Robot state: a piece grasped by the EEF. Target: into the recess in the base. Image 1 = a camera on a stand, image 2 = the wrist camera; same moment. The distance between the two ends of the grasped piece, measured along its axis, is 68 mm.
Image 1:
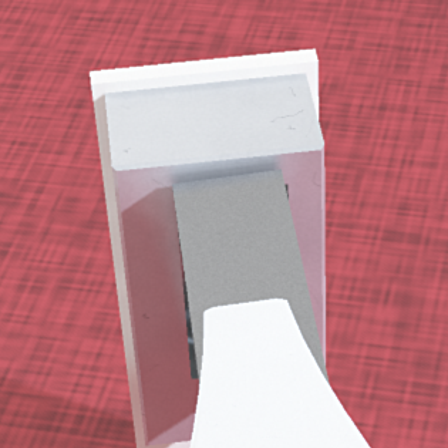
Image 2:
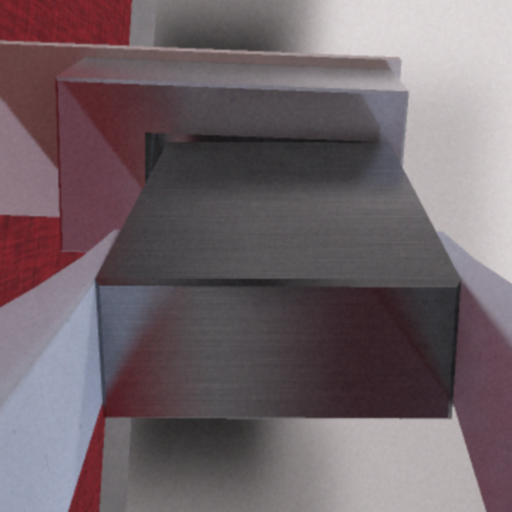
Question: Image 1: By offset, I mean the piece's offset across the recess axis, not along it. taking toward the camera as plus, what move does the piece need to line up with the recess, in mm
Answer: -5.5 mm
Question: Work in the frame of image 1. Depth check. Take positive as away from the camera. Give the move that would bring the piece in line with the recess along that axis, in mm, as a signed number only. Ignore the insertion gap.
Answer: +5.5
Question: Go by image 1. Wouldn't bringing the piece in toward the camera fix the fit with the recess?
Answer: No
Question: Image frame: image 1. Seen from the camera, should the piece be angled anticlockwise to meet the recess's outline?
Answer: No
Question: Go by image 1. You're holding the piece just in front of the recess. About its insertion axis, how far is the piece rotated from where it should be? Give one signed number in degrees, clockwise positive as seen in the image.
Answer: -2.2°
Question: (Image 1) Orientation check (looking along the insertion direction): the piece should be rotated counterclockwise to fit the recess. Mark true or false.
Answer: False
